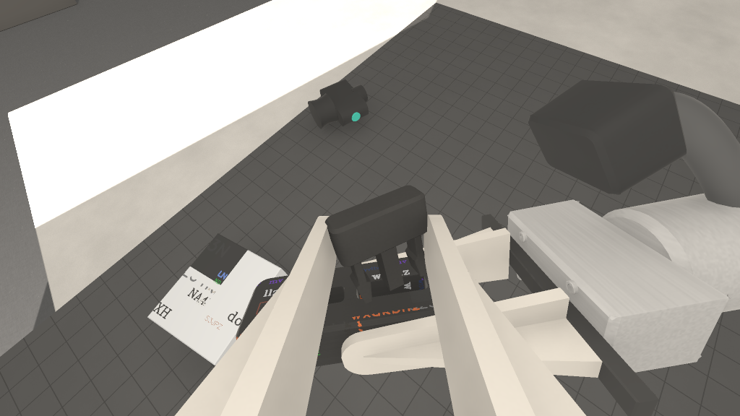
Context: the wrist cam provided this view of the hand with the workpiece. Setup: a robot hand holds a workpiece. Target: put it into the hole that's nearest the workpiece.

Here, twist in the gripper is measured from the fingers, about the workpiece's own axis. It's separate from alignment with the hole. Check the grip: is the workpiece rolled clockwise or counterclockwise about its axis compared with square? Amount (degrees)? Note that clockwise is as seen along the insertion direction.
25° counterclockwise

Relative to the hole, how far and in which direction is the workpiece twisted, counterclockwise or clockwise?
It's twisted 19° counterclockwise.

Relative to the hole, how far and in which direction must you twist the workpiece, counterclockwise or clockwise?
Twist it 19° clockwise.

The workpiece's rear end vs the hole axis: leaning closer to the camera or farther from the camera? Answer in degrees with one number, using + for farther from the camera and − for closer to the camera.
-3

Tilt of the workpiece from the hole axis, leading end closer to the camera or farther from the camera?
Farther

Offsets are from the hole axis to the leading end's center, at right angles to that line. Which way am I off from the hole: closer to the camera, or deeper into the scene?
Closer to the camera.

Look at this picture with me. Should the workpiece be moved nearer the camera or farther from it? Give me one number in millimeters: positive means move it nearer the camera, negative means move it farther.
-11 mm

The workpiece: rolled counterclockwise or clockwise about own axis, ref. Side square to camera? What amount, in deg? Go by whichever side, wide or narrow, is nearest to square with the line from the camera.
17° counterclockwise

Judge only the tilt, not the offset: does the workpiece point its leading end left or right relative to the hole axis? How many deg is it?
4° right

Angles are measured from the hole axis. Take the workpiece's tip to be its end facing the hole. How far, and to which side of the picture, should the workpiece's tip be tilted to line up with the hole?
4° to the left
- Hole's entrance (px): [391, 286]
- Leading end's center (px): [392, 281]
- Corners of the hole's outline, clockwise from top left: [356, 283], [423, 273], [428, 288], [356, 299]
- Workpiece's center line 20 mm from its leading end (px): [382, 238]
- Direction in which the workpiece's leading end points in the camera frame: [0.21, 0.84, 0.50]

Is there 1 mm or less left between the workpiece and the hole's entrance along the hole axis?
No
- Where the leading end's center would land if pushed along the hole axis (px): [396, 306]
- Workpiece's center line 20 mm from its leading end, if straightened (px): [386, 235]
